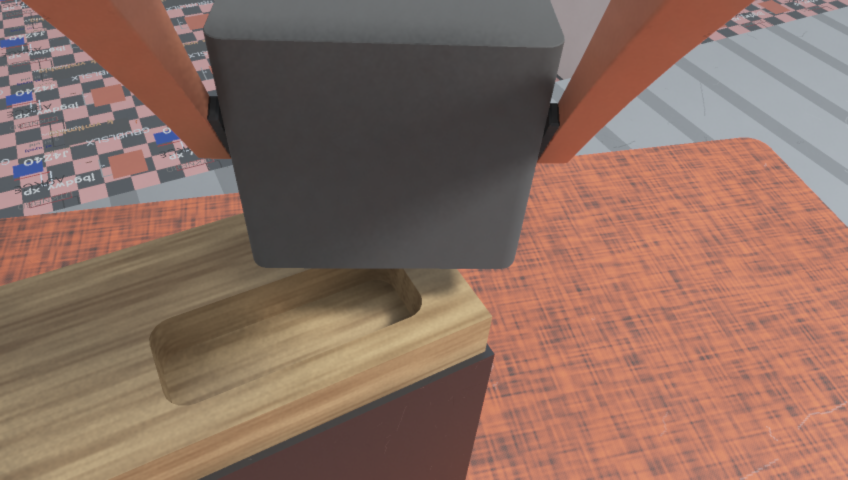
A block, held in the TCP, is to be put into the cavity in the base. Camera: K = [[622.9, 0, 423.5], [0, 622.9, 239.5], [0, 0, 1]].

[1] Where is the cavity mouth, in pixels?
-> x=291, y=317
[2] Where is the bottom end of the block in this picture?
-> x=385, y=234
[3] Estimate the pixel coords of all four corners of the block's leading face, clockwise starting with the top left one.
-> x=264, y=202, x=504, y=205, x=516, y=269, x=251, y=268
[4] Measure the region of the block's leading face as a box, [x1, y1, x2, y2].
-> [251, 202, 516, 269]
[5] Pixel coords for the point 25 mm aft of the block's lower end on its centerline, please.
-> x=386, y=142
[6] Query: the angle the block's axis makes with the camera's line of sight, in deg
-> 44
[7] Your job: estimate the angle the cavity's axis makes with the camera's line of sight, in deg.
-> 37
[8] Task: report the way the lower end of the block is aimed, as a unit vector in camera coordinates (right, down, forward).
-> [-0.05, 0.69, 0.72]
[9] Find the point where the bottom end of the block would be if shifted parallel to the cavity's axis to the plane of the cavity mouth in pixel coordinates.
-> x=385, y=283
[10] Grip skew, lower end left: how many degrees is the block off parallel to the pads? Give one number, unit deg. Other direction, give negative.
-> 0
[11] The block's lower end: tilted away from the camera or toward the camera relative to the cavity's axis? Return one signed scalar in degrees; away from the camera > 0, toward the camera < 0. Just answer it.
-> 0
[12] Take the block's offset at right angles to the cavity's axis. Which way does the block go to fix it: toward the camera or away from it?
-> Toward the camera, 7.4 mm.
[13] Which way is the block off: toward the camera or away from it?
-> Away from the camera, 7.4 mm.
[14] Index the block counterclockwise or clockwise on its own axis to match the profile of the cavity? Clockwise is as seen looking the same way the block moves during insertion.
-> counterclockwise
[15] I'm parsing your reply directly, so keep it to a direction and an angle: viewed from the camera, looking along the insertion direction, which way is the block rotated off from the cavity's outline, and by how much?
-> clockwise 26°
